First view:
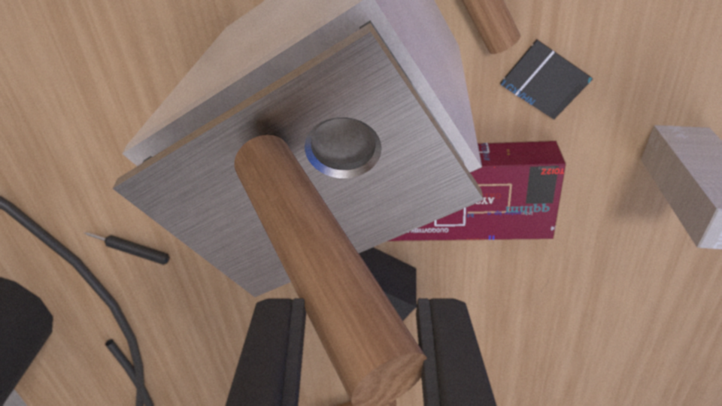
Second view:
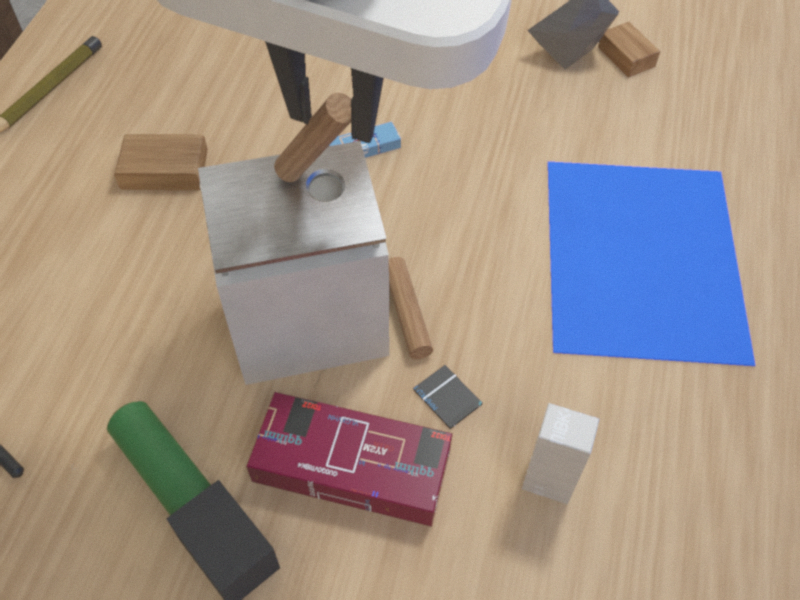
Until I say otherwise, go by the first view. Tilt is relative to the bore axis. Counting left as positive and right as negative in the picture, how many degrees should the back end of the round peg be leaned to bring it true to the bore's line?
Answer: 26°
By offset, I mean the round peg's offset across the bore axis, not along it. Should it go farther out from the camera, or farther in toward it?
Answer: Farther in toward the camera, 3.4 mm.
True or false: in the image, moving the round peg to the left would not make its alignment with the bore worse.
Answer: False
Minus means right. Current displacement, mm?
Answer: 19.0 mm
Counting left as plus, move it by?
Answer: -19.0 mm
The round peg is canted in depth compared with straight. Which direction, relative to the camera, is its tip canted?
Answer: Away from the camera
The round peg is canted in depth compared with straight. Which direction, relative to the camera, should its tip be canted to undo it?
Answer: Toward the camera
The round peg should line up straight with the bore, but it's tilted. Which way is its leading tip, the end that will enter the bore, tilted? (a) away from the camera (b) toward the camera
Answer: a
